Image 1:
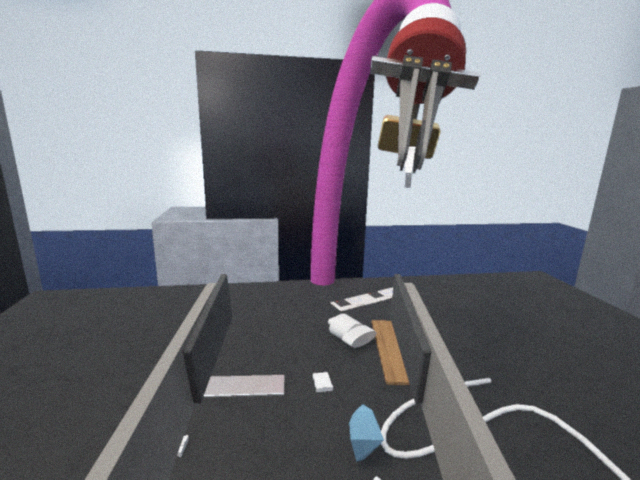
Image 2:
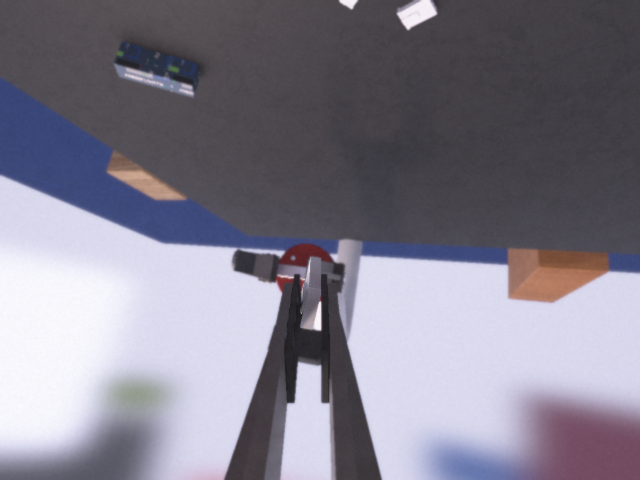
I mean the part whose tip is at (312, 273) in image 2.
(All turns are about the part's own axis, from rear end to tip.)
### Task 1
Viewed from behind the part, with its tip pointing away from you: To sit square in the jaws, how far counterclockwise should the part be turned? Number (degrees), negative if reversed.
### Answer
11
